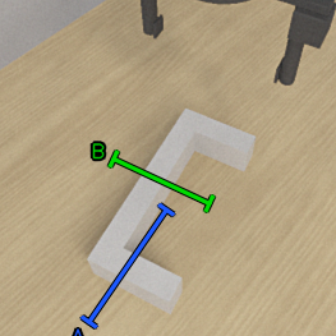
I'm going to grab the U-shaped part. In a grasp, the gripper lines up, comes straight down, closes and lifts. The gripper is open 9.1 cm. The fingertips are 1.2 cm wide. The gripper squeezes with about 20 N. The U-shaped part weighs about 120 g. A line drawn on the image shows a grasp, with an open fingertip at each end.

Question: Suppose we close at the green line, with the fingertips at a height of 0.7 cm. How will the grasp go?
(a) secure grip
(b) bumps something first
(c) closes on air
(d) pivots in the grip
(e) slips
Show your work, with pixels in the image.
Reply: Open fingertips: [113, 159] and [209, 203]
Way in: clear.
The fingers overlap it by 2.2 cm from their tips.
Width at the pads: 1.7 cm
Once gripped, the pads press on it head-on.
Weight: about 120 g
Center of mass: [166, 195], 1.8 cm horizontally from the middle of where it's gripped
The pads can hold that.
Answer: a
